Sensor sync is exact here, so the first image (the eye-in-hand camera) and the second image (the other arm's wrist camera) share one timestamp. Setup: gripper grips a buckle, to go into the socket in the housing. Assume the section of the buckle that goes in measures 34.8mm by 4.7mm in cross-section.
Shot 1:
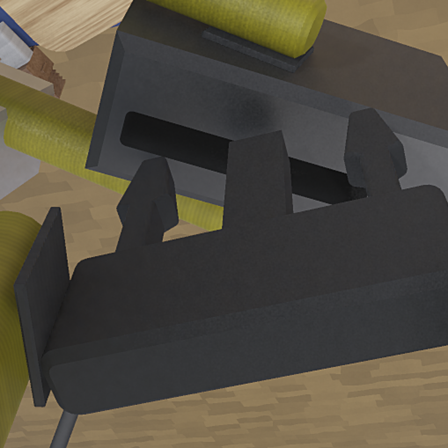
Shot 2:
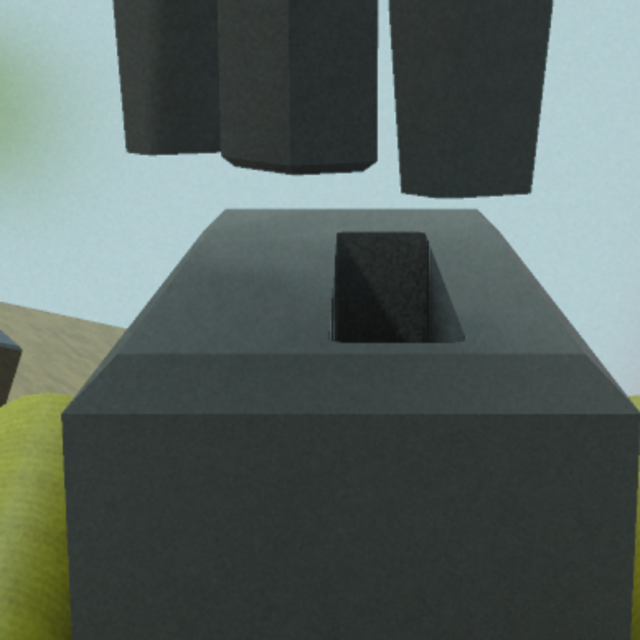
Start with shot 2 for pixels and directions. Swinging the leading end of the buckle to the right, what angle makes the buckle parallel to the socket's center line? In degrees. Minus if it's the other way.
0
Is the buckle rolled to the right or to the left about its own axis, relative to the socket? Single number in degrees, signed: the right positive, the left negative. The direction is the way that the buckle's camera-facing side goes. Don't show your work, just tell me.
32
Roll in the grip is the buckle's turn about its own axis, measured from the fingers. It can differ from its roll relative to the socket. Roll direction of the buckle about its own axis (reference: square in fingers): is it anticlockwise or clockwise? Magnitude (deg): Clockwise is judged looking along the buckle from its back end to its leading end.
Anticlockwise, 14°
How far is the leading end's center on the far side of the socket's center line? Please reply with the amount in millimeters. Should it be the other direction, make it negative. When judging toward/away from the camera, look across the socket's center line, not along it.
0.5
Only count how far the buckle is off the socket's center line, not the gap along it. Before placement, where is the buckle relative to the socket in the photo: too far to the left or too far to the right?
It's too far to the left.
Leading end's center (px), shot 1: (259, 150)
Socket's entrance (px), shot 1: (247, 162)
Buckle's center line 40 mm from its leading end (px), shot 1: (258, 334)
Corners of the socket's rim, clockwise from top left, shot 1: (127, 109), (373, 181), (360, 212), (118, 144)
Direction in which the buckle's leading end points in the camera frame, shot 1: [0.01, -0.50, 0.87]
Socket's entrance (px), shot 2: (387, 274)
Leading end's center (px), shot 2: (297, 169)
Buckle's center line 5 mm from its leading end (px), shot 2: (296, 62)
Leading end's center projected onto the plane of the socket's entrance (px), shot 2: (298, 273)
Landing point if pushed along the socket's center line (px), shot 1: (259, 135)
